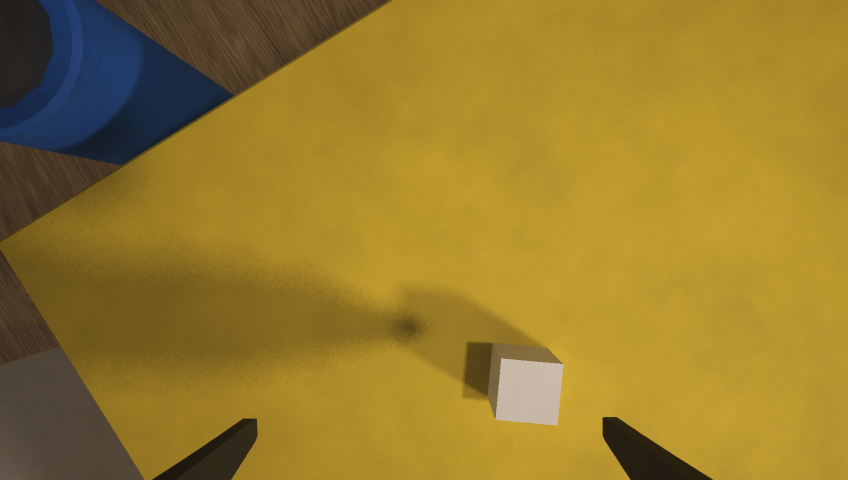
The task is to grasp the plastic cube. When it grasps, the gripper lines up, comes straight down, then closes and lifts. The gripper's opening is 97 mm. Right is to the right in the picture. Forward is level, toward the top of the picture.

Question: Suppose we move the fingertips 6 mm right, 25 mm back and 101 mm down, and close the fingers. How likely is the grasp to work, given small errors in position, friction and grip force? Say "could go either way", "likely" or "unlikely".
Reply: unlikely
